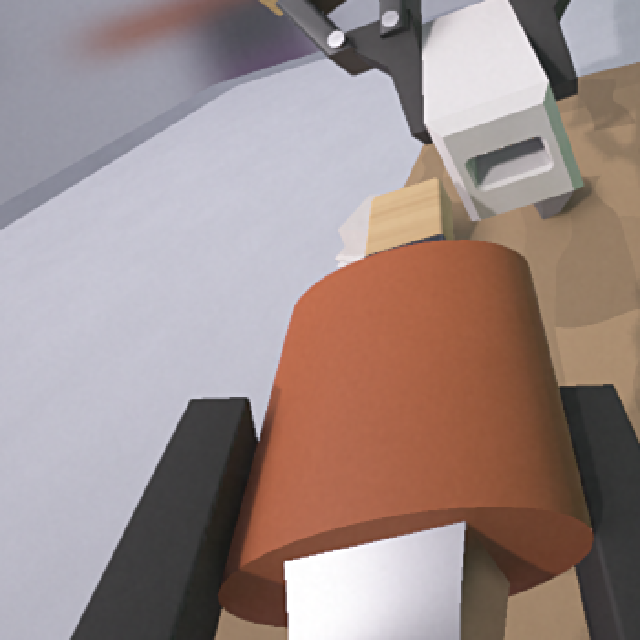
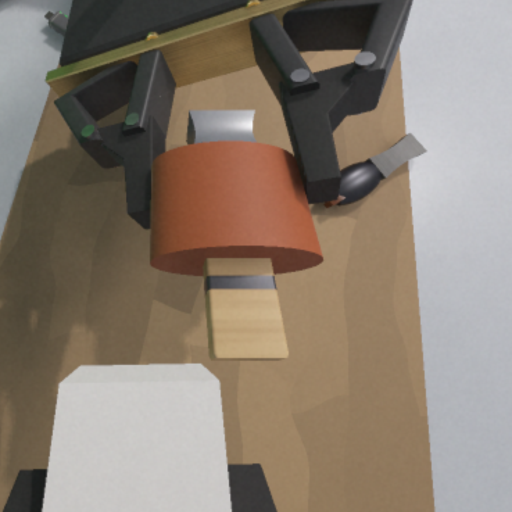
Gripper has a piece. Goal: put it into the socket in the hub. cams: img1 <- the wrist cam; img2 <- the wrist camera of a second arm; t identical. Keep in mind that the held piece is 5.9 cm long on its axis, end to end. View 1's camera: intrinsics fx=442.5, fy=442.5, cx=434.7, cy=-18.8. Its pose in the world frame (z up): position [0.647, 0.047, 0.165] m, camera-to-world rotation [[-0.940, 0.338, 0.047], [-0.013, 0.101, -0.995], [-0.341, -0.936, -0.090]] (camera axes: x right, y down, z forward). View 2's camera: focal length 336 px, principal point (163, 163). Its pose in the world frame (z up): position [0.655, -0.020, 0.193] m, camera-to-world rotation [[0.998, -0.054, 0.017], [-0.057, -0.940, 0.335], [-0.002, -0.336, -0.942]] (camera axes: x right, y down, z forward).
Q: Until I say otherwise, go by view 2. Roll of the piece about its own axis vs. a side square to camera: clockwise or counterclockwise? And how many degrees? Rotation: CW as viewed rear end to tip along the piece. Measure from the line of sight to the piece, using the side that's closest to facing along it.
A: 12° counterclockwise
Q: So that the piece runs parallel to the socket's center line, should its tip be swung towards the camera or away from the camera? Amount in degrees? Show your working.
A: Tip at (248, 359)
50 mm back along its center line: (221, 152)
If it were straight, that would be at (219, 152)
The difference has a component of 0.2 px away from the camera
At about 2.12 px/mm, that's 0.2 / 2.12 = 0.1 mm
Its rear end leans asin(0.1 / 50) = 0° that way
Answer: 0°
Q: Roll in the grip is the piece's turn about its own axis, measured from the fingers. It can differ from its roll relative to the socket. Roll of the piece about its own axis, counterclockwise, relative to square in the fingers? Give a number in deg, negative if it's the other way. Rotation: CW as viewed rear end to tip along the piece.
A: 20
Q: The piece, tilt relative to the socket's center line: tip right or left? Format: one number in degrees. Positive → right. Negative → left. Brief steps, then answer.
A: Tip at (248, 359)
50 mm back along its center line: (221, 152)
If it were straight, that would be at (219, 152)
The difference has a component of 2.4 px right
At about 3.61 px/mm, that's 2.4 / 3.61 = 0.7 mm
Its rear end leans asin(0.7 / 50) = 1° that way, so its tip points left
Answer: -1
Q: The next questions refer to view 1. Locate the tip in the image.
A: (411, 199)
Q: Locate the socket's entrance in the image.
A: (510, 164)
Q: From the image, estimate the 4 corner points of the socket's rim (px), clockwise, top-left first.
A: (467, 162), (541, 137), (552, 166), (480, 190)
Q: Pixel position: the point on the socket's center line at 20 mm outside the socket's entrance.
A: (536, 261)
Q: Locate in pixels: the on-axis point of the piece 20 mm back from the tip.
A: (408, 305)
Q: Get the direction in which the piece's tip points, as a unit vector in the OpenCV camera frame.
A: [-0.03, -0.35, 0.93]
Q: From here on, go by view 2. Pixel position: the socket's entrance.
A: (143, 368)
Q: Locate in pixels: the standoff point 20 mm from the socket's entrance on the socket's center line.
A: (144, 265)
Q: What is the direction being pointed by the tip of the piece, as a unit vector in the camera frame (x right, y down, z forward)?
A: [0.00, 0.82, -0.57]
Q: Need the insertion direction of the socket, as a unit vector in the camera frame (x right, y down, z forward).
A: [0.02, 0.82, -0.57]
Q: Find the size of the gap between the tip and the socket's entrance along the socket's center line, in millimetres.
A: 1.2
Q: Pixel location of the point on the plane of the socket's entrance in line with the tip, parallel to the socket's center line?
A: (248, 366)
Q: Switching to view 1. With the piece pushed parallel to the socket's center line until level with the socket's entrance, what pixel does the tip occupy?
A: (411, 194)
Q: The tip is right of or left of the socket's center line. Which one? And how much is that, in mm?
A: 19.9 mm left
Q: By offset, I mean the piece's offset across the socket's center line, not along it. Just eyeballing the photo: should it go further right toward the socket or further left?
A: It should go further right.
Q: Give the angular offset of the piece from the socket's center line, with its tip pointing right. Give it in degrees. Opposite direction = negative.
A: 1
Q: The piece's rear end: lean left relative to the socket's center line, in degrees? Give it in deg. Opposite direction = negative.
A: 1
